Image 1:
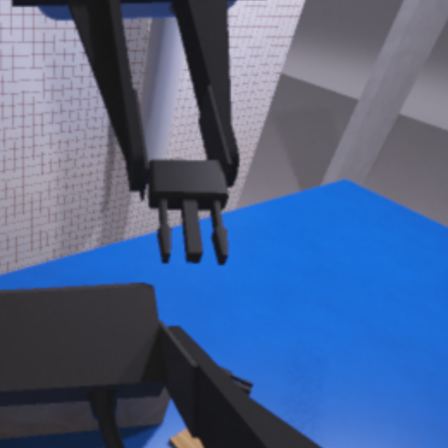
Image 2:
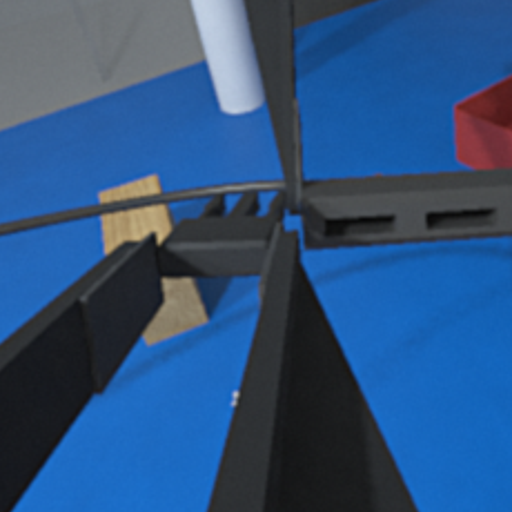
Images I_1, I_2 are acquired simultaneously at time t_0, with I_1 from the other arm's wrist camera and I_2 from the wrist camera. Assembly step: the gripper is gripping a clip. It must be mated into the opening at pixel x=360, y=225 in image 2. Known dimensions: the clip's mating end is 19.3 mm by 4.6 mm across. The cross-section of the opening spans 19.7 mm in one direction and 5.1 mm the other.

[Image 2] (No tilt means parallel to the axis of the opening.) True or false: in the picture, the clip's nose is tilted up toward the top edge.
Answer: True
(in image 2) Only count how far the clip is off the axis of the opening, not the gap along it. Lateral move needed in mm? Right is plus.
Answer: 28 mm
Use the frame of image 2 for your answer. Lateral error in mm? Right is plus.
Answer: -28 mm
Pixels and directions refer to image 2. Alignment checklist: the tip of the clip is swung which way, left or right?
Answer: right
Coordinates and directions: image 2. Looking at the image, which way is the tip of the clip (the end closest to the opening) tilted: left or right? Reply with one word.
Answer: right
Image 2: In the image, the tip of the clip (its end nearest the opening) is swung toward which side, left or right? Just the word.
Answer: right
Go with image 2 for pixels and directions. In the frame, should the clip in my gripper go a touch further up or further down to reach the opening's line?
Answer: down
